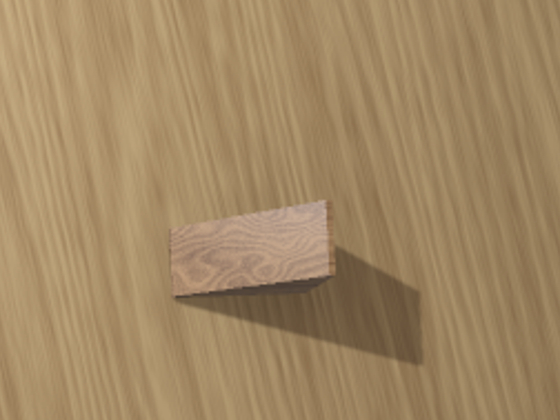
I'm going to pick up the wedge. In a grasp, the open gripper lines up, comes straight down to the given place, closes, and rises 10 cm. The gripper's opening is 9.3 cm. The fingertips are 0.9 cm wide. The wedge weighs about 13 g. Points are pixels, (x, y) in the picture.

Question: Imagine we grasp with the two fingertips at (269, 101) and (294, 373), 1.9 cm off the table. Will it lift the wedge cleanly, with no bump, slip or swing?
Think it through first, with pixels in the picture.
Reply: Way in: clear.
The fingers overlap it by 1.2 cm from their tips.
Width at the pads: 2.3 cm
Once gripped, the pads press on it head-on.
Weight: about 13 g
Center of mass: (263, 254), 0.5 cm horizontally from the middle of where it's gripped
The pads can hold that.
Answer: Yes.
